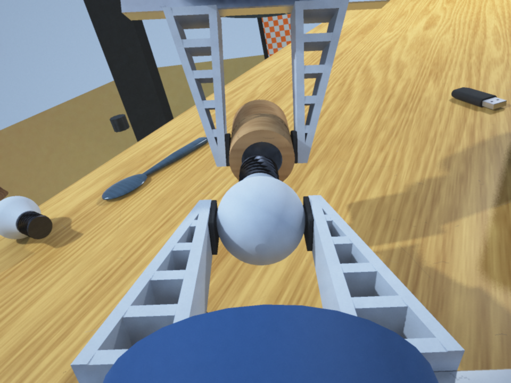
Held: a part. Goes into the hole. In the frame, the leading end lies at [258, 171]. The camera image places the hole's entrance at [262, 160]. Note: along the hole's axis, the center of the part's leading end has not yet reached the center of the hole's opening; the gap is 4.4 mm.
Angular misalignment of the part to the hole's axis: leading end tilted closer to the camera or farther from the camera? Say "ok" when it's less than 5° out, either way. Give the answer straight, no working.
ok

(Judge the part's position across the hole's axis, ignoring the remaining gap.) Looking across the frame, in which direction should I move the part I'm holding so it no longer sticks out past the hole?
To the right.

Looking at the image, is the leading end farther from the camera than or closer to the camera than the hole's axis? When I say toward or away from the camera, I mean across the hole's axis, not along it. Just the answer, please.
Farther

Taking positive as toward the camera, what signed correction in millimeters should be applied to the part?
+2.8 mm
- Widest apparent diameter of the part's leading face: 35 px
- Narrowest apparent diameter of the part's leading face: 31 px
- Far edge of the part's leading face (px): [259, 186]
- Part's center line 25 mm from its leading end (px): [260, 202]
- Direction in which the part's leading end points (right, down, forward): [-0.01, -0.53, 0.85]
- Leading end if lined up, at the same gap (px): [262, 165]
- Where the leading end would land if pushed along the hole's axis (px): [258, 166]
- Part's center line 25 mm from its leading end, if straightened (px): [259, 202]
